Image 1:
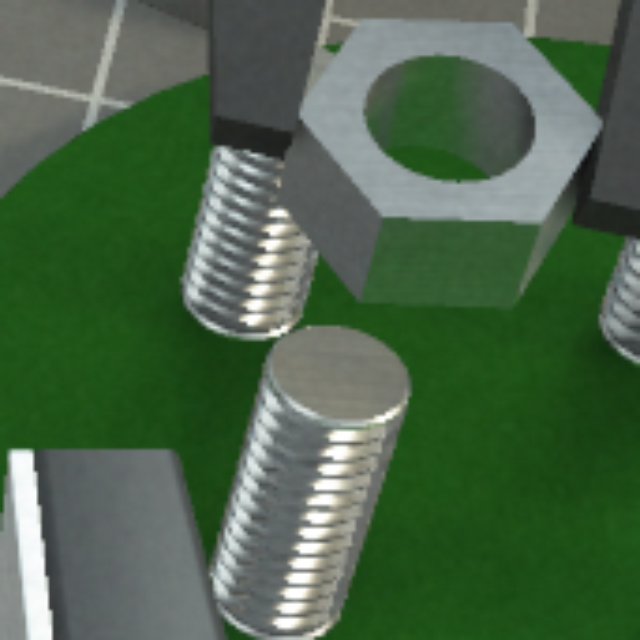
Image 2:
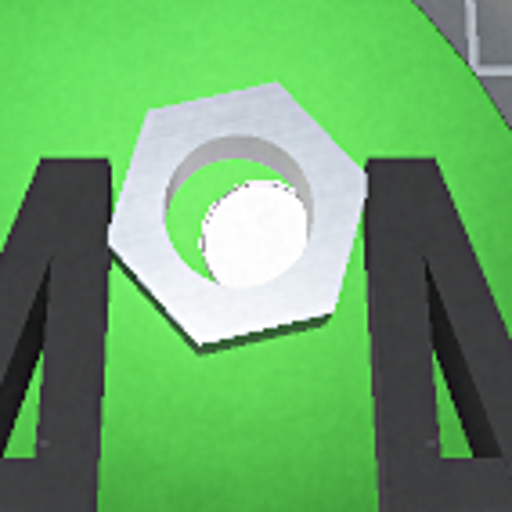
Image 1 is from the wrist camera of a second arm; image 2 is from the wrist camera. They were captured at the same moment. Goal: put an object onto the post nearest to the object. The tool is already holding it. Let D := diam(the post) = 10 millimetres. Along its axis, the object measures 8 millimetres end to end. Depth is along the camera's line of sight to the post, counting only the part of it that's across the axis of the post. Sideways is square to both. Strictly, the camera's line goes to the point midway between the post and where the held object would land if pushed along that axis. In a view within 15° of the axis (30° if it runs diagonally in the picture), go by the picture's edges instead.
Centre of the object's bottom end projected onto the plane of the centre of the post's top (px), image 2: (236, 230)
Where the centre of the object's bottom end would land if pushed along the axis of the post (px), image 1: (367, 389)
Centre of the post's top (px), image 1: (339, 372)
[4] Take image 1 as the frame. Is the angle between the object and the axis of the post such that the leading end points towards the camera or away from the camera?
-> Away
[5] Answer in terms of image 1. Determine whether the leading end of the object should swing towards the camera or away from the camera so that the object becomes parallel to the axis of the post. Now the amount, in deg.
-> 9.2° towards
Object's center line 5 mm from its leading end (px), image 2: (237, 218)
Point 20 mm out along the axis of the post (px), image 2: (264, 244)
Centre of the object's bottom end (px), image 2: (236, 229)
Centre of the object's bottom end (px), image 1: (423, 207)
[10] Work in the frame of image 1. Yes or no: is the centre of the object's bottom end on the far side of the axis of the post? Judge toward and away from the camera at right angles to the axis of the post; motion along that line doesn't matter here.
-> No
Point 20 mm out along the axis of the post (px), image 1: (406, 145)
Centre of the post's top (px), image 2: (261, 242)
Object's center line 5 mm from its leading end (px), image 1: (438, 155)
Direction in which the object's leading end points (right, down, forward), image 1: [0.02, 0.60, 0.80]
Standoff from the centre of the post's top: 16.2 mm
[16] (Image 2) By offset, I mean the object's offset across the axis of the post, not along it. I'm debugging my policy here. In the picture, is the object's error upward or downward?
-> Upward
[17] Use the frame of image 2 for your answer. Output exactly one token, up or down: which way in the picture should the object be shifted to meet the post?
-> down
